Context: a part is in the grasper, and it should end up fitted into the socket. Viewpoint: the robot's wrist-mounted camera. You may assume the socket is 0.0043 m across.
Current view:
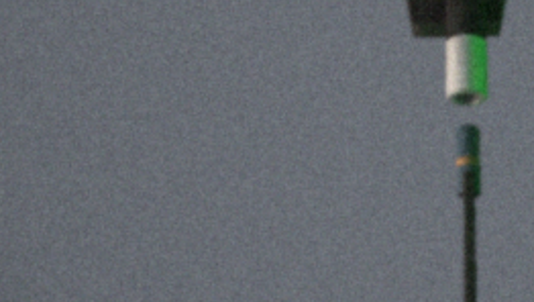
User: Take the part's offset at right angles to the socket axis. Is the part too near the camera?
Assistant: No

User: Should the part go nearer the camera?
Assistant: Yes

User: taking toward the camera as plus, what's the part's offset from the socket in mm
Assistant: -8.2 mm
